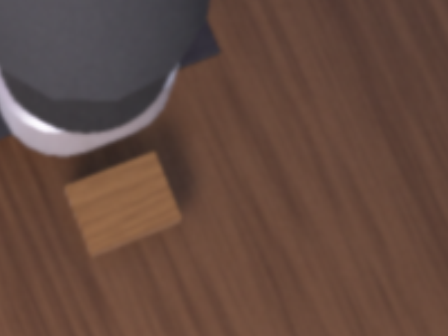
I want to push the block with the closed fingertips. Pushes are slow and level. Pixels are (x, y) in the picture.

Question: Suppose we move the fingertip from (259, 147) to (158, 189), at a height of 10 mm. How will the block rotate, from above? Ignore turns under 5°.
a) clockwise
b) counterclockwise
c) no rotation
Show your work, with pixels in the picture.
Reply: In the picture, it goes mostly left.
The center of mass is at (122, 204).
The push's line passes through the center of mass.
Pushing left, through the center of mass, slides it with almost no turn.
Answer: c
